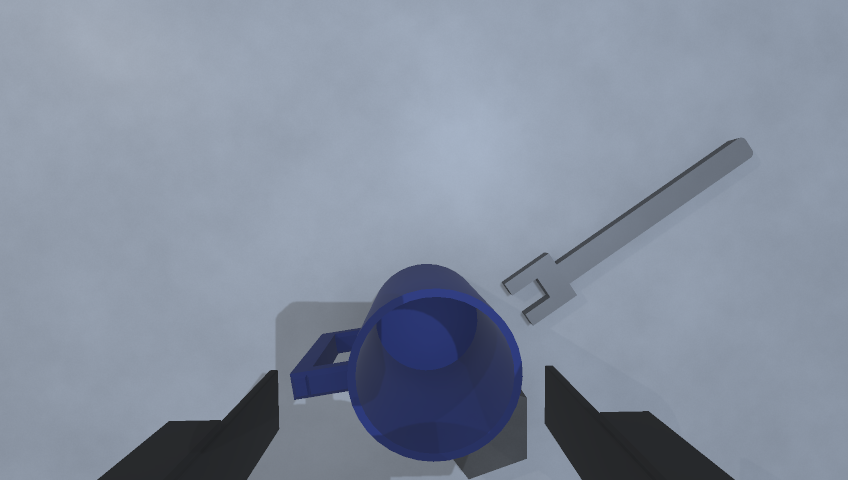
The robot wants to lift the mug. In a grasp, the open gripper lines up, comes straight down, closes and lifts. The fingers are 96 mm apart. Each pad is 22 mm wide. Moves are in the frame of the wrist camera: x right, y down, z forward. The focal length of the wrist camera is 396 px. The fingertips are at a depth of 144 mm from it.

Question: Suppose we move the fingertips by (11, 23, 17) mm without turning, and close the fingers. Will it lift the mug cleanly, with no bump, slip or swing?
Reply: No

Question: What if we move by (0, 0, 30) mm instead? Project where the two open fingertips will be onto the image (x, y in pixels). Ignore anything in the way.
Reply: (304, 371) and (523, 367)

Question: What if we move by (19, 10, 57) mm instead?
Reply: (357, 374) and (546, 371)

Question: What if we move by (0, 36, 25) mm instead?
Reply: (300, 461) and (526, 455)

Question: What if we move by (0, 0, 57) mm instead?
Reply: (320, 353) and (510, 350)
